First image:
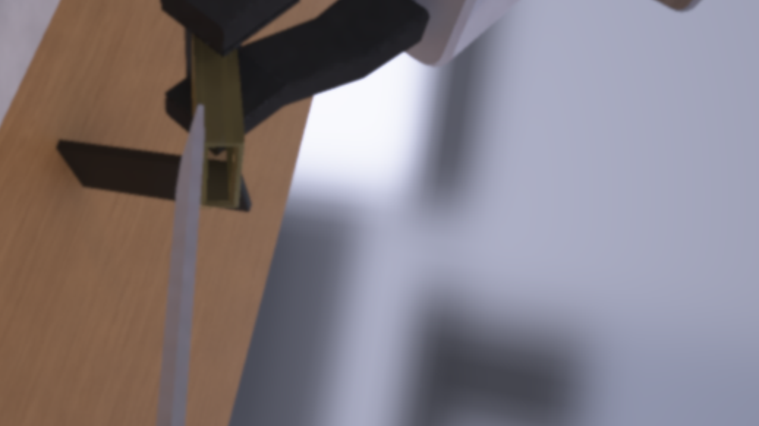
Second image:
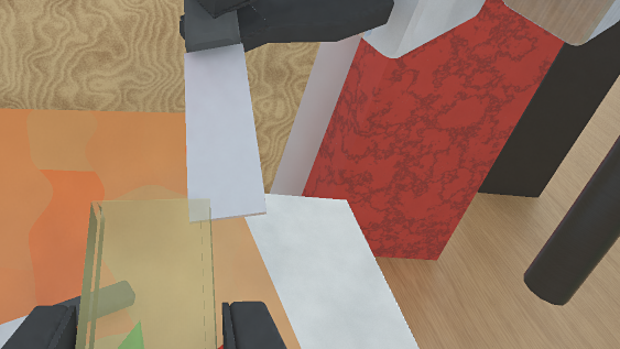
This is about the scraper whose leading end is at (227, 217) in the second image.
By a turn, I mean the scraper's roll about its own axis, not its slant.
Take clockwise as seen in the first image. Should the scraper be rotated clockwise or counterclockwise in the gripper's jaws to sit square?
Counterclockwise
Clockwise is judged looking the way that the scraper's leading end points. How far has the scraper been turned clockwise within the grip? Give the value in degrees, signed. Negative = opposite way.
13
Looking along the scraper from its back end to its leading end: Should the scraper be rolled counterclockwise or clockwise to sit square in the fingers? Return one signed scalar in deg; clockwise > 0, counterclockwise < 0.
-13
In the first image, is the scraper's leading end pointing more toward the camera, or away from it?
Away
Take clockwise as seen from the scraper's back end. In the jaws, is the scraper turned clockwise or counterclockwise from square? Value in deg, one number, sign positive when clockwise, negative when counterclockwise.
13
